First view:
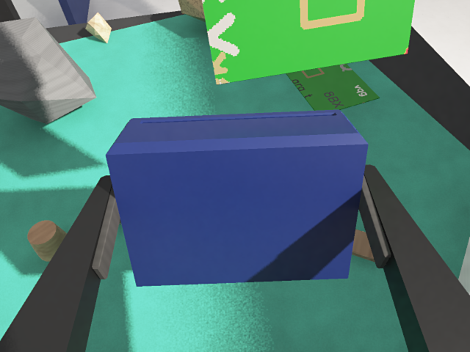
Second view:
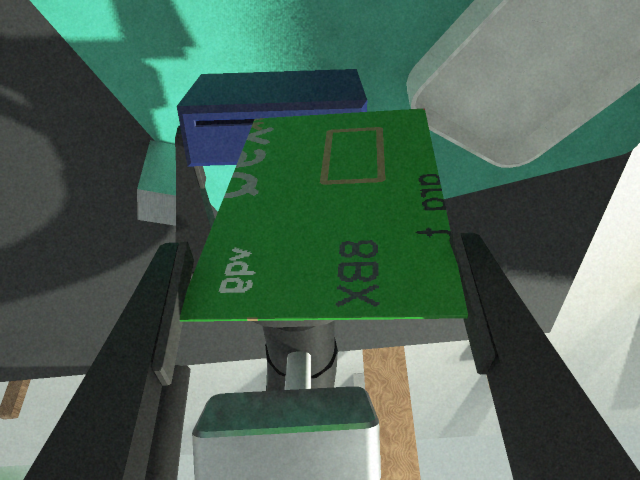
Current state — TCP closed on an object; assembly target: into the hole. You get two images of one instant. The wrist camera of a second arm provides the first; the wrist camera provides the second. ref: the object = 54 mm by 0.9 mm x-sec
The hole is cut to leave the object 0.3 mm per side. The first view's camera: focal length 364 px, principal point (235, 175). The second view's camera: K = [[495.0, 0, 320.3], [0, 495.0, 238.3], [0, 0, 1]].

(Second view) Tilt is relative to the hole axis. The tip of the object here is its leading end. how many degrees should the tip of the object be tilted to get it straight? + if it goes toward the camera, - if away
-7.6°
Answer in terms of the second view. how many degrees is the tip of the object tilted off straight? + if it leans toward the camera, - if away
+7.6°
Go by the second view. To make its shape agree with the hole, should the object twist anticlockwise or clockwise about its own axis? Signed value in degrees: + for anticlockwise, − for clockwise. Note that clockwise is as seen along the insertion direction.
-3.9
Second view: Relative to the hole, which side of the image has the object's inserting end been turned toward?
Right
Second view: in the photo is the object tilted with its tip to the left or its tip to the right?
right
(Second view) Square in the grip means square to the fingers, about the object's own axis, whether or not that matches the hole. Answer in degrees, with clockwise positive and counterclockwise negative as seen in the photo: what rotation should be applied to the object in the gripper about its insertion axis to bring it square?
+4.2°
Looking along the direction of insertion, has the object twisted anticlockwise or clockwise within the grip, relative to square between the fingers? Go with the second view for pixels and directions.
anticlockwise
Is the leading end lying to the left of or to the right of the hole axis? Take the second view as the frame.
Right
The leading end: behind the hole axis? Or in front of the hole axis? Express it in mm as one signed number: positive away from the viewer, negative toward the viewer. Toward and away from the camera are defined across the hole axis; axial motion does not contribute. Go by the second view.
-6.5
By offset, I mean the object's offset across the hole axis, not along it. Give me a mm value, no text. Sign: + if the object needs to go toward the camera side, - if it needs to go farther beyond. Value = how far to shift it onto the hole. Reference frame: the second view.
-6.5
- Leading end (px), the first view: (311, 69)
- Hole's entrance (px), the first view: (238, 117)
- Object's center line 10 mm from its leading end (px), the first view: (311, 32)
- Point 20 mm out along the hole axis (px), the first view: (235, 44)
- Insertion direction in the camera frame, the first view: [0.04, 0.87, 0.48]
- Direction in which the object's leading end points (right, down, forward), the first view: [0.13, 0.80, 0.59]
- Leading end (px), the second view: (338, 114)
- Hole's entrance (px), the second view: (275, 120)
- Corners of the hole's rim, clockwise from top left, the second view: (197, 121), (352, 116), (352, 120), (198, 125)
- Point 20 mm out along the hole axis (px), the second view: (271, 141)
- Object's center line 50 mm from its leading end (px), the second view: (328, 205)
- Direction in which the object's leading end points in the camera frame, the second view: [0.07, -0.63, 0.77]
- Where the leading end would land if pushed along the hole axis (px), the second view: (336, 103)
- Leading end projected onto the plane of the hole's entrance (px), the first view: (308, 108)
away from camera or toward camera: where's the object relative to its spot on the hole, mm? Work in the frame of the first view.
away from camera, 7.5 mm
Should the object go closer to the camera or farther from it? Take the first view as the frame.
Closer
